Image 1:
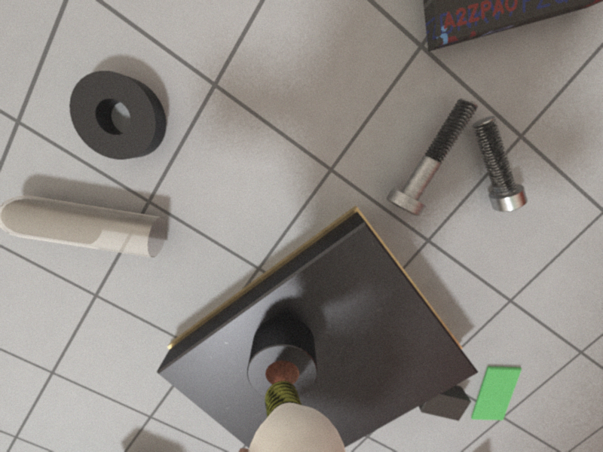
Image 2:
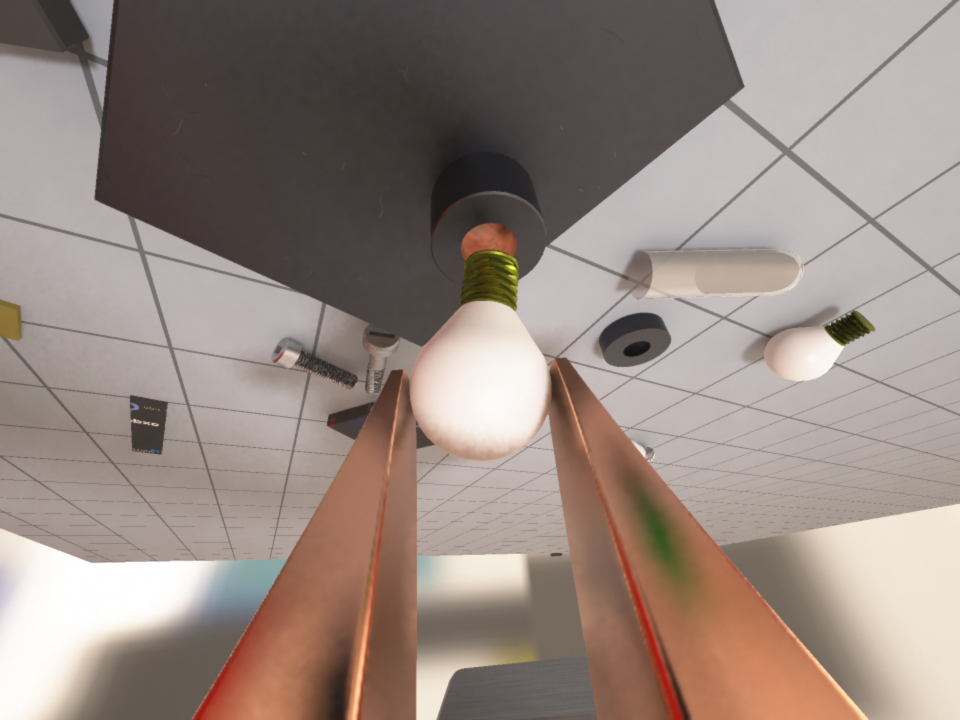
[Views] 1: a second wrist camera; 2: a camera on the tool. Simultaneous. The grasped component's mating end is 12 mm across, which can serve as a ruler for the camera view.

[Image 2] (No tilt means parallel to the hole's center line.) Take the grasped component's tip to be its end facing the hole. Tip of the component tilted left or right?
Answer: Right
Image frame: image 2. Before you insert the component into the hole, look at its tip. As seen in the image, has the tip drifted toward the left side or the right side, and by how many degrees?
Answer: The right side, 11 degrees
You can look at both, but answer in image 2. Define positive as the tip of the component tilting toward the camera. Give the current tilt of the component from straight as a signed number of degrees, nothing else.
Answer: 14
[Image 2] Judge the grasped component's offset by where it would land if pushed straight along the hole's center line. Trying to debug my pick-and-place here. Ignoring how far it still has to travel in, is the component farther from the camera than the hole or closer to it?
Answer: Closer
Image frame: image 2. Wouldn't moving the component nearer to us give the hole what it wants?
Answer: No
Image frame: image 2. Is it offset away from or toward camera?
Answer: Toward
